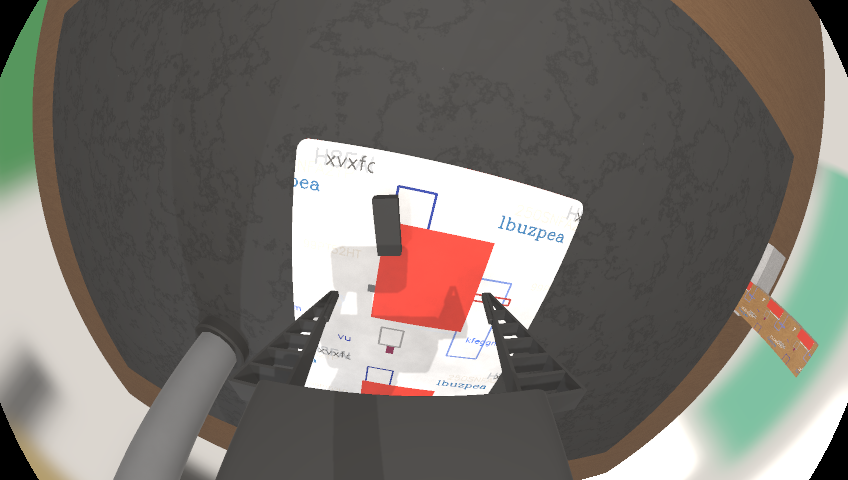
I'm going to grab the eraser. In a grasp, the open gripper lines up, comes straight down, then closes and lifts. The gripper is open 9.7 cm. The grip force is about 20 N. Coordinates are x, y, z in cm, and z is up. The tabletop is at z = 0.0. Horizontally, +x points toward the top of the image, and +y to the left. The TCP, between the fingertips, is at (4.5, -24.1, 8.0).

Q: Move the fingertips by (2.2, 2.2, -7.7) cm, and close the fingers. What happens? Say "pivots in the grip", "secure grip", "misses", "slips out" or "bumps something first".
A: secure grip

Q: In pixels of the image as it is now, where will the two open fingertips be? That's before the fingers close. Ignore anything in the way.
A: (335, 222) and (443, 222)
